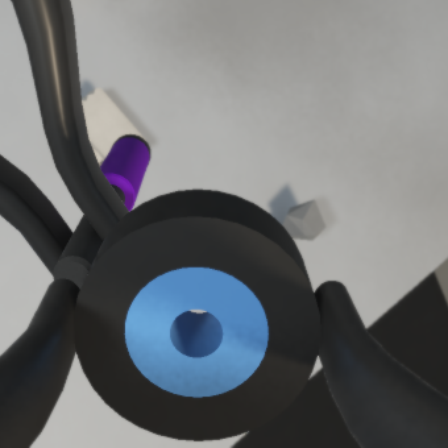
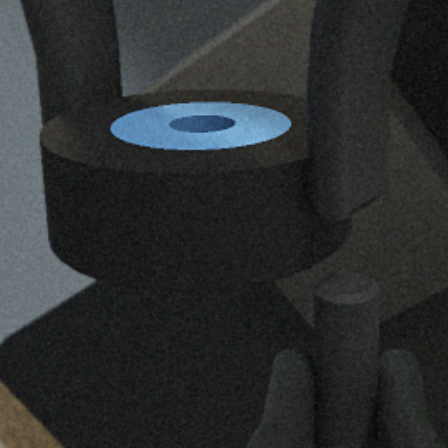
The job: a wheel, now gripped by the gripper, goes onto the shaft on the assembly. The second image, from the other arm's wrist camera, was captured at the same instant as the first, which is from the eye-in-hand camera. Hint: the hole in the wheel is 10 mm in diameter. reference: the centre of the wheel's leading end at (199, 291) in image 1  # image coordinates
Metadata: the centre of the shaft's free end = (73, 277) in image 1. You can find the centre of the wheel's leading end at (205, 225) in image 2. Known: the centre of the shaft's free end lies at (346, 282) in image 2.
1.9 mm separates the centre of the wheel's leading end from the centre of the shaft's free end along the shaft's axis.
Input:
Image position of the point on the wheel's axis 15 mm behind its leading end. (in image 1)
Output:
(196, 329)

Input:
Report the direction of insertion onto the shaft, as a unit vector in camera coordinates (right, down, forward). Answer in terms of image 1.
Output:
[0.01, -0.22, 0.97]

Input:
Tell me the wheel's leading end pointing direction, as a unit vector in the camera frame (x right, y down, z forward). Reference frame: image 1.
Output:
[0.03, -0.22, 0.98]

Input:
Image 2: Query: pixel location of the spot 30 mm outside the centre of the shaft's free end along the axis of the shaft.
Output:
(348, 69)

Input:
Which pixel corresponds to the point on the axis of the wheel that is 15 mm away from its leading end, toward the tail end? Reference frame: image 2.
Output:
(202, 134)

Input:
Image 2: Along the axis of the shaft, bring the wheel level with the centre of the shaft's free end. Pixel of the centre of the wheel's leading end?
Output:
(206, 237)

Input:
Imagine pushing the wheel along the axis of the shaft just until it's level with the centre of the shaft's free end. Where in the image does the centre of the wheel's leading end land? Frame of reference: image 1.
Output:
(199, 287)

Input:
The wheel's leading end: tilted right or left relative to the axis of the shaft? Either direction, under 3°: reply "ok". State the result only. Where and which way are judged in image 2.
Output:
ok

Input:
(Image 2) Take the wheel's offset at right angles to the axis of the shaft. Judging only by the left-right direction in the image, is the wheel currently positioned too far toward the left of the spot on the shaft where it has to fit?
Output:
Yes

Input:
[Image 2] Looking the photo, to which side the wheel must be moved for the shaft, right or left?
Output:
Right

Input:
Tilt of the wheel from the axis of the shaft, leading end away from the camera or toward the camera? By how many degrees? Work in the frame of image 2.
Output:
Away, 1°

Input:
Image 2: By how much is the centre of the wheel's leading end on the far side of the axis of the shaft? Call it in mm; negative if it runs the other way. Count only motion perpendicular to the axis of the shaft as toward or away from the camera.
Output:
18.1

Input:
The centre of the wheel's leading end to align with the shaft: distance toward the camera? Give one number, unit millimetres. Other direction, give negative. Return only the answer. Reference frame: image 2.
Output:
18.1

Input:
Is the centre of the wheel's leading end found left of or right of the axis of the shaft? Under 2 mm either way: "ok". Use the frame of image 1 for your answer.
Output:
Right

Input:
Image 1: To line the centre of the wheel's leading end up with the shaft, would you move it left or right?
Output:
Left
